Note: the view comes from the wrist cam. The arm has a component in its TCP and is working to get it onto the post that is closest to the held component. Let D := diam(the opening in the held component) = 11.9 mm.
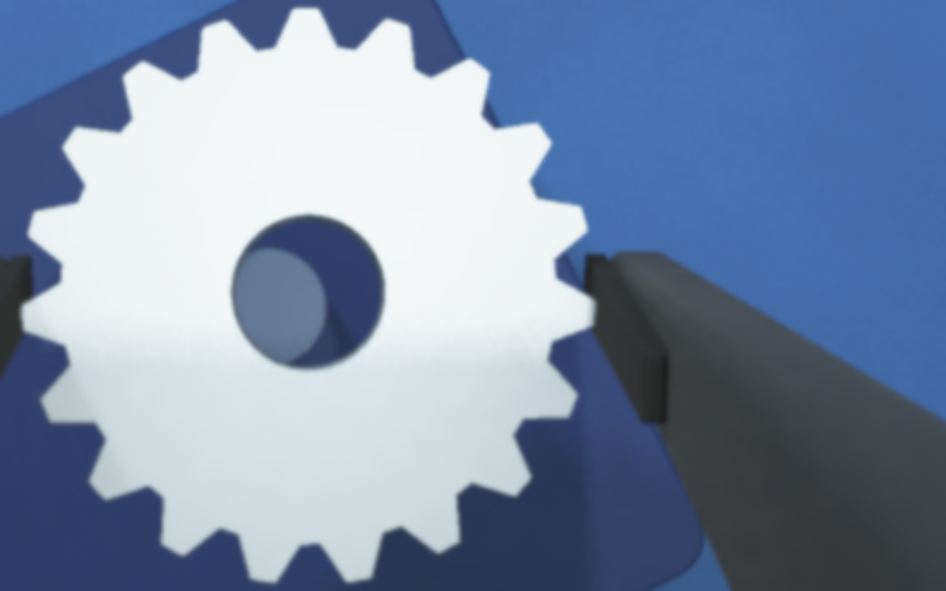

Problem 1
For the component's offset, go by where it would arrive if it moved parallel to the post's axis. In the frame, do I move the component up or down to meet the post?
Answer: down

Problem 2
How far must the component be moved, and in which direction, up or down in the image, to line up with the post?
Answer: 1.1 mm down

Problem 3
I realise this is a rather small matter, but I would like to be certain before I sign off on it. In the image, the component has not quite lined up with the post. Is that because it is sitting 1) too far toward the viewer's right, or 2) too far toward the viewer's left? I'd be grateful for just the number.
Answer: 1

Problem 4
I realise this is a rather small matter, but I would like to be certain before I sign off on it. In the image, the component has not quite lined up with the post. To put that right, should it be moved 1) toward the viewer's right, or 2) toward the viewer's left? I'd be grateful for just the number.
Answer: 2
